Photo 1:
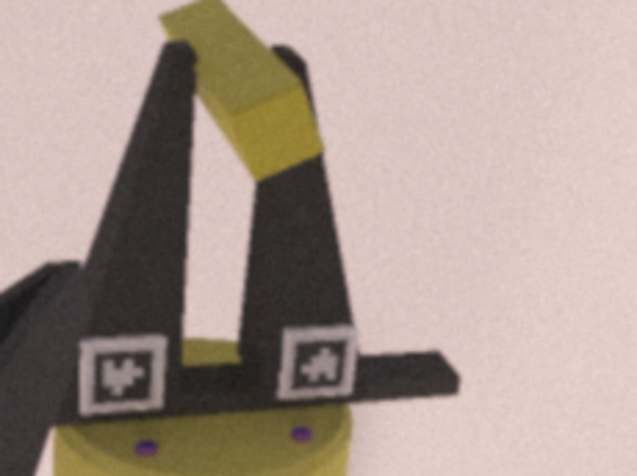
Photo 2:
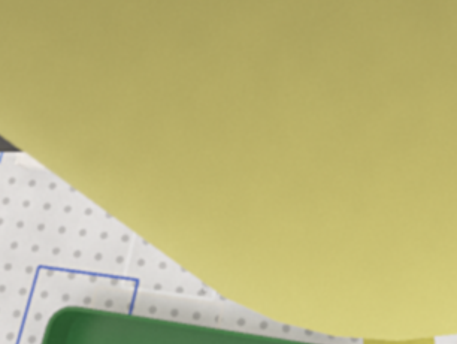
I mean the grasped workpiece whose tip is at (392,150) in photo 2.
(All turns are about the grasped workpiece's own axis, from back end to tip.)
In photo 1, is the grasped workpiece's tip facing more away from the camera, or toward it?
Toward

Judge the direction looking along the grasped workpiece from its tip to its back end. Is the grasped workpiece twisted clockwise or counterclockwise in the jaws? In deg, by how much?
Counterclockwise, 25.5°

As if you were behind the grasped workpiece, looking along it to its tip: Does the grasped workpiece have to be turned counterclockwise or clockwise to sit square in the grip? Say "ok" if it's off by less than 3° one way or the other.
Counterclockwise

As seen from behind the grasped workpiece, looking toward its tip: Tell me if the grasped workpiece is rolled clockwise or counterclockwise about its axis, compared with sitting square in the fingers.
Clockwise

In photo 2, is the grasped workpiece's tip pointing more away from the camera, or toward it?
Away
